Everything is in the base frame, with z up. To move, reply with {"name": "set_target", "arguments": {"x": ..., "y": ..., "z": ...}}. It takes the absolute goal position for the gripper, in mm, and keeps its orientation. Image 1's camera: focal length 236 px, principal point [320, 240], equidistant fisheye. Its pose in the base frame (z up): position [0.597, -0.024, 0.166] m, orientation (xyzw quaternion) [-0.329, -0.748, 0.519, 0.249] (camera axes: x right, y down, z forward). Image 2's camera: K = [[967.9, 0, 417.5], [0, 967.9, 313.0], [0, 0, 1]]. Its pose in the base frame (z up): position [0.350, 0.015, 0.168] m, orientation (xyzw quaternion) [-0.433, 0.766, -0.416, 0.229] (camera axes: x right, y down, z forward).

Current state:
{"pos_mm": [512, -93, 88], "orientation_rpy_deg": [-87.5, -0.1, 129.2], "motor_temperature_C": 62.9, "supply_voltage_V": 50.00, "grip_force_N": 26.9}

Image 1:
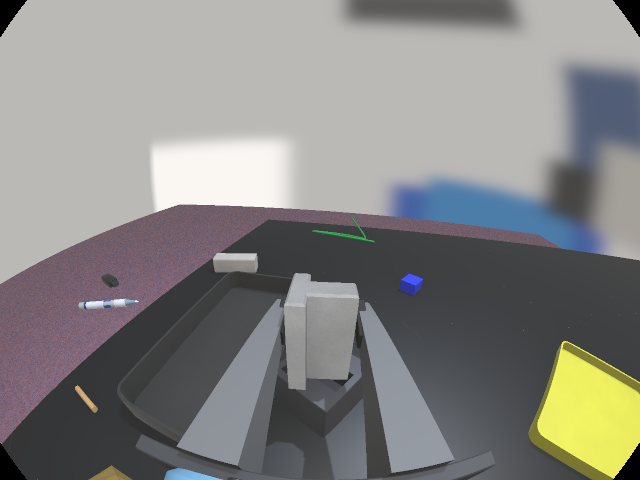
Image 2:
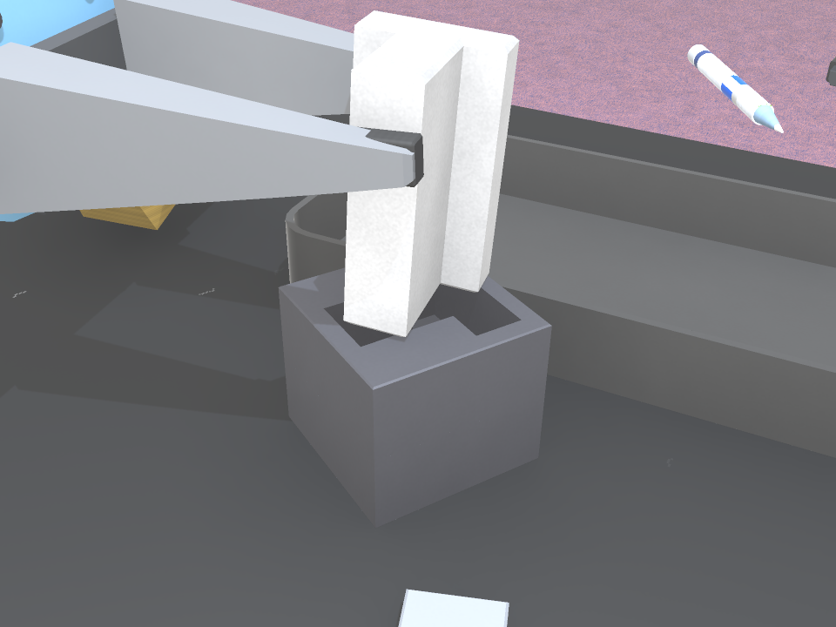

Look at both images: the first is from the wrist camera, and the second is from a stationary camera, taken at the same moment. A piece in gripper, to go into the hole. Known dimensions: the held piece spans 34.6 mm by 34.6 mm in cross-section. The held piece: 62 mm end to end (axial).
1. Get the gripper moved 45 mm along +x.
{"name": "set_target", "arguments": {"x": 557, "y": -93, "z": 88}}
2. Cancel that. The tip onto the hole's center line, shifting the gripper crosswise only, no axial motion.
{"name": "set_target", "arguments": {"x": 508, "y": -94, "z": 88}}
